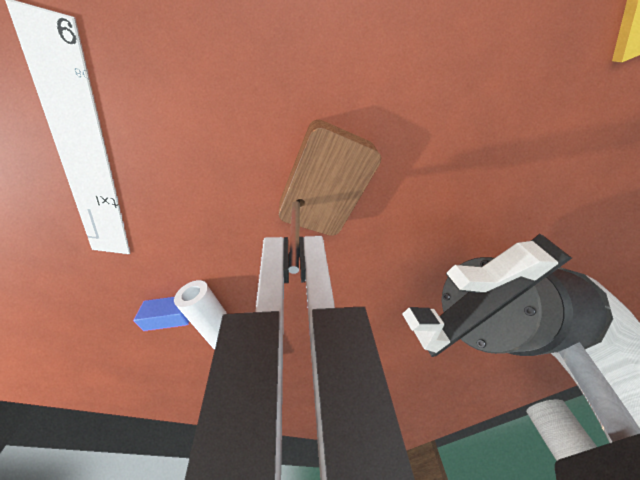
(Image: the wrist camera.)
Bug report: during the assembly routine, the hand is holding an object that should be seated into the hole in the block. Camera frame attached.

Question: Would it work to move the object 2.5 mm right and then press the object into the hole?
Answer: Not yet. Tilt the object's tail end 3° to the near side, pivoting on its tip. Then make that move, and slide it straight in.
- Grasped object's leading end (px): (296,204)
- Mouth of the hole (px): (300,203)
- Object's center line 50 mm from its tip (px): (293,262)
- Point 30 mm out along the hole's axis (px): (301,231)
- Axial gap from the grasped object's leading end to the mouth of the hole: 1.2 mm
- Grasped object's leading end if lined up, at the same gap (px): (300,204)
